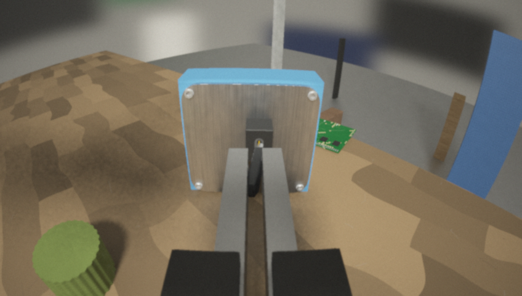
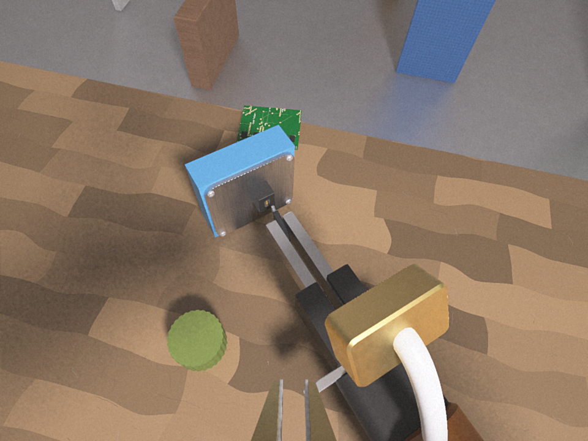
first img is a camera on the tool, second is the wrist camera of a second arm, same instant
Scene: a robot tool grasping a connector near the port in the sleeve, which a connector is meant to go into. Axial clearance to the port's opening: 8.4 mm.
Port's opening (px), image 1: (258, 146)
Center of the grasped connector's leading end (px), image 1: (260, 149)
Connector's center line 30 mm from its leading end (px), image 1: (253, 182)
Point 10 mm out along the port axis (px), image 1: (259, 155)
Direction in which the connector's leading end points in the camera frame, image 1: [0.13, -0.51, 0.85]
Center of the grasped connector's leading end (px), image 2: (272, 207)
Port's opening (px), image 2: (267, 203)
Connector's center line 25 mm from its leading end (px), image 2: (283, 231)
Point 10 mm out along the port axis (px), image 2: (272, 211)
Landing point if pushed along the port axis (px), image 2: (268, 200)
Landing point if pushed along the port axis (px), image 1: (260, 142)
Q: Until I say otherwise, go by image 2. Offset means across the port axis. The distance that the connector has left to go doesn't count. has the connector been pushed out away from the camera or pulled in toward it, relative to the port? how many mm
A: pulled in toward the camera, 2.7 mm
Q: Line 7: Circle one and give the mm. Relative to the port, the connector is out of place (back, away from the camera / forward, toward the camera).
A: Forward, toward the camera, 2.7 mm
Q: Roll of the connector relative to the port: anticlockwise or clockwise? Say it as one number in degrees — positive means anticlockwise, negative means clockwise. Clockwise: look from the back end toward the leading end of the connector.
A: 2
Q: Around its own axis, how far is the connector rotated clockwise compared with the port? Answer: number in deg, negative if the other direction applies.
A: -2
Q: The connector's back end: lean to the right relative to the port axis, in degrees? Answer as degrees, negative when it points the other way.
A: -8
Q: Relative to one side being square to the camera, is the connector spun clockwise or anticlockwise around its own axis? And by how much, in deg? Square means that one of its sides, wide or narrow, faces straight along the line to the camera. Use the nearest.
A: Hard to tell from this view: probably between 42 deg clockwise and 8 deg anticlockwise. I'd look again from closer, or from another side.
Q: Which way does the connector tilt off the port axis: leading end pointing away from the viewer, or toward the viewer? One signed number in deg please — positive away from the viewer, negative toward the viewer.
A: 2
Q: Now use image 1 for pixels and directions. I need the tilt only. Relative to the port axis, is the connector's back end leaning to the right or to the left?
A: Left
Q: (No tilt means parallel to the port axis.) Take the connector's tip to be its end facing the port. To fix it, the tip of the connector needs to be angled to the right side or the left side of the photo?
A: It needs to be angled to the left side.
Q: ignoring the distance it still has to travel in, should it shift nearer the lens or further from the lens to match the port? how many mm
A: further from the lens, 3.0 mm
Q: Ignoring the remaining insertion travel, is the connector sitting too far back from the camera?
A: No.
